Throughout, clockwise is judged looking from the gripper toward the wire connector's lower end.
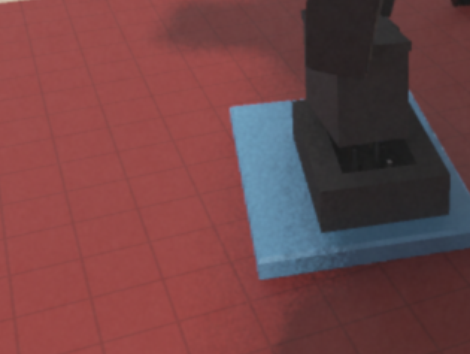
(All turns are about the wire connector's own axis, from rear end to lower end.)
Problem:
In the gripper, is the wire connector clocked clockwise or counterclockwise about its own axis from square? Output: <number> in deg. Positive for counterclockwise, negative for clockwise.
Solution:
26.3
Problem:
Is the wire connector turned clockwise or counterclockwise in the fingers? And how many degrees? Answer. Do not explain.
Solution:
26.3 degrees counterclockwise
